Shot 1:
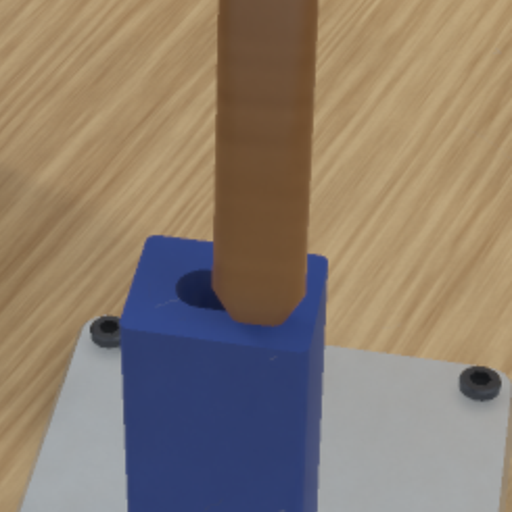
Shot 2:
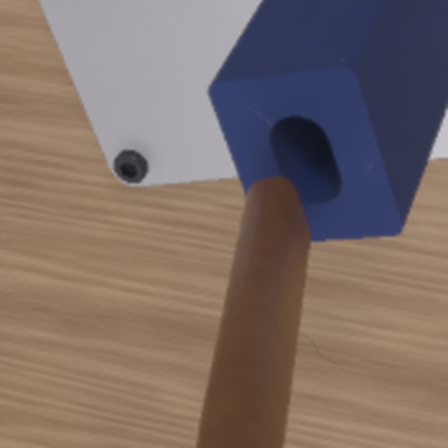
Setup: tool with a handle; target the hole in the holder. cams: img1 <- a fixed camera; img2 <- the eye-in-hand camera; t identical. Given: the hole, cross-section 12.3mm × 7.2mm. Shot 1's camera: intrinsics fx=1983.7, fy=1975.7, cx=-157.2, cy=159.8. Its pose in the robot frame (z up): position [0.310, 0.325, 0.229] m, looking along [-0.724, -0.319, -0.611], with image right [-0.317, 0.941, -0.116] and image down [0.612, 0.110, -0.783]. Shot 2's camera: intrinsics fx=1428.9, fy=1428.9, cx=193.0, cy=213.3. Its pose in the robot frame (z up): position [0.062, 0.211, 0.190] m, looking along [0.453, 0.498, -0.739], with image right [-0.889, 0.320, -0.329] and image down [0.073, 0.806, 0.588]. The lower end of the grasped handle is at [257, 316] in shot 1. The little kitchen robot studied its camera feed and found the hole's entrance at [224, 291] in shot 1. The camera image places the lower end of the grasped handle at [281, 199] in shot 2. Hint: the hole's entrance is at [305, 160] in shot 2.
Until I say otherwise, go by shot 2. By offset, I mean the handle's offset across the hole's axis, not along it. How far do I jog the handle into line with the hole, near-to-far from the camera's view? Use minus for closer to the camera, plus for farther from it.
-7 mm
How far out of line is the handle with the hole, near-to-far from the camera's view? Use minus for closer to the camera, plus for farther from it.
+7 mm
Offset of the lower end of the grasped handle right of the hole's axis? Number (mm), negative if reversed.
-1
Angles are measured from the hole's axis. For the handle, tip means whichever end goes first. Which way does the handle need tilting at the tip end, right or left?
Right
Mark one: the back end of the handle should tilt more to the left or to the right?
left
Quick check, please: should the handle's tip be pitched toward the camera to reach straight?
Yes
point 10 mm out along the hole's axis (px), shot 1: [224, 230]
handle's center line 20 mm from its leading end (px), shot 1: [262, 171]
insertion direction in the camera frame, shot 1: [0.12, 0.78, 0.61]
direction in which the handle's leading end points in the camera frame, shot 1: [0.06, 0.90, 0.44]
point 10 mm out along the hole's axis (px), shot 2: [281, 211]
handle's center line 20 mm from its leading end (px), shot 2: [265, 299]
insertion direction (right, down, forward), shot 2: [0.33, -0.59, 0.74]
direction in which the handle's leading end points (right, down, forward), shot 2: [0.14, -0.54, 0.83]
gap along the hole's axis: 1 mm
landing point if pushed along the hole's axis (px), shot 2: [283, 197]
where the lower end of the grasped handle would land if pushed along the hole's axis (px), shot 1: [257, 320]
